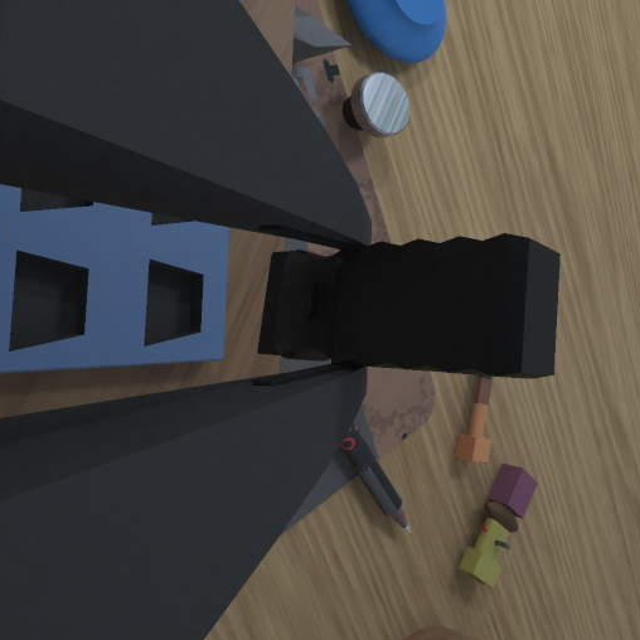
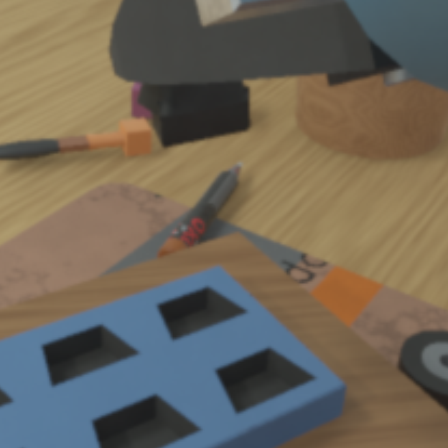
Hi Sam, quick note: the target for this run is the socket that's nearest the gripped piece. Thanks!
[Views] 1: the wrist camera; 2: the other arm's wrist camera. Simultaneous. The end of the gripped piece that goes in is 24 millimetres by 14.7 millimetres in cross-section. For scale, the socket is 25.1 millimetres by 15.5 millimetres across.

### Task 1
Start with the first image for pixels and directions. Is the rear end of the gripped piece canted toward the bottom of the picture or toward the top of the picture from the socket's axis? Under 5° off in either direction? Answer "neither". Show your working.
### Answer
Leading end at (288, 306)
50 mm back along its center line: (457, 307)
If it were straight, that would be at (428, 308)
The difference has a component of 1.0 px toward the top of the picture
At about 5.12 px/mm, that's 1.0 / 5.12 = 0.2 mm
Its rear end leans asin(0.2 / 50) = 0° that way
=> neither
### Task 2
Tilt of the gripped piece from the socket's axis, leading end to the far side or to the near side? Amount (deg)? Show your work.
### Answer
Leading end at (288, 306)
50 mm back along its center line: (457, 307)
If it were straight, that would be at (428, 308)
The difference has a component of 31.9 px to the far side
At about 3.64 px/mm, that's 31.9 / 3.64 = 8.8 mm
Its rear end leans asin(8.8 / 50) = 10° that way, so its leading end points to the near side
=> near side, 10°
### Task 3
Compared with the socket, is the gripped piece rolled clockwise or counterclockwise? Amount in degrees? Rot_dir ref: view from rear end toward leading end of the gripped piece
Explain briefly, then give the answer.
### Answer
Across its leading end, its midline runs from (281, 351) to (294, 261)
Matched to the socket, that would run from (286, 351) to (289, 261)
So it's rolled about 7° clockwise
=> clockwise, 7°
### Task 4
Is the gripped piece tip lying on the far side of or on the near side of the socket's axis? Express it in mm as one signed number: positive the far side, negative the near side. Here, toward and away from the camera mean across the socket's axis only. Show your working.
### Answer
The first image: leading end at (288, 306), socket at (175, 302)
The second image: leading end at (194, 132), socket at (196, 310)
Let g be the gap along the axis, d the offset away from the first image's camera, and s the offset downward in the first image
s ≈ 0.5 mm
In the first image it looks 24.3 mm out along the axis: 0.36 g + 0.93 d = 24.3
In the second image it looks 44.1 mm out along the axis: 0.78 g + 0.52 d + 0.35 s = 44.1
Solving: g = 52.4 mm, d = 5.8 mm
=> 5.8
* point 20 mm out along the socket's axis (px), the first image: (205, 303)
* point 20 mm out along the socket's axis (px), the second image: (199, 251)
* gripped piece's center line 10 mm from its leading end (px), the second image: (192, 93)
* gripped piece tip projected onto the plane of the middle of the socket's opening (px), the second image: (187, 298)
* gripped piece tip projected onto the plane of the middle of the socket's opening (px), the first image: (195, 304)
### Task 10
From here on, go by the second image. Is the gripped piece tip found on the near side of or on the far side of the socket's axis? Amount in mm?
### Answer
far side, 5.1 mm
